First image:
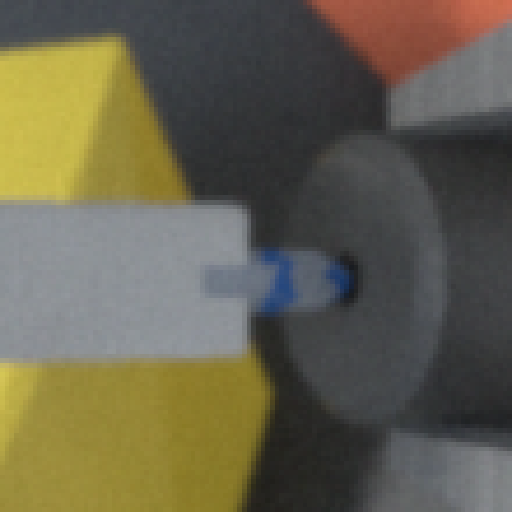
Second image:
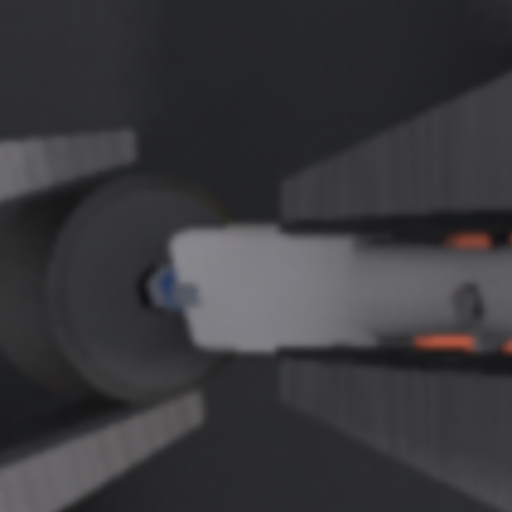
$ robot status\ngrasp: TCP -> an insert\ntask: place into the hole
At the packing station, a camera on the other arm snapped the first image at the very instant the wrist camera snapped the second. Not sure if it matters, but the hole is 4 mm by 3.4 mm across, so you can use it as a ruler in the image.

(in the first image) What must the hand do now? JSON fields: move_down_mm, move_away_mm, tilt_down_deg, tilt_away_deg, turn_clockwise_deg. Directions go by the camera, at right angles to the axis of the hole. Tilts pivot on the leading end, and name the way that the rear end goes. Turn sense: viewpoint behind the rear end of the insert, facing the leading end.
{"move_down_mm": -0.1, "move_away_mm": 0.1, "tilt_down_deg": 0, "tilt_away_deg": 0, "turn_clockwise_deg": 0}
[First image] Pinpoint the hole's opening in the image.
(345, 279)
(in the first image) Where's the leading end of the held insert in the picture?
(344, 281)
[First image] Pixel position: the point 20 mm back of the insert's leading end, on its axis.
(47, 281)
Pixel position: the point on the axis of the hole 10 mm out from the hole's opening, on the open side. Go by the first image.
(205, 279)
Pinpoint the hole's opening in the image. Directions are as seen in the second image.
(157, 288)
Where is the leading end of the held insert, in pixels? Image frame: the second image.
(157, 288)
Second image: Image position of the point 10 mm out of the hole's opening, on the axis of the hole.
(211, 289)
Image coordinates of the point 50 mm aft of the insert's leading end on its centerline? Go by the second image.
(508, 291)
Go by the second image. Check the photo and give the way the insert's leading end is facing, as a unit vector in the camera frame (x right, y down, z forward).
[-0.50, 0.02, 0.87]
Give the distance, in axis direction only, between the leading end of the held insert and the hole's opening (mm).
0.2 mm
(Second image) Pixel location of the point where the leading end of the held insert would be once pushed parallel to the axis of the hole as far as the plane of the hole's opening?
(156, 288)
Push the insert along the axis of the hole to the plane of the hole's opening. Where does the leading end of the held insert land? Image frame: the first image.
(346, 281)
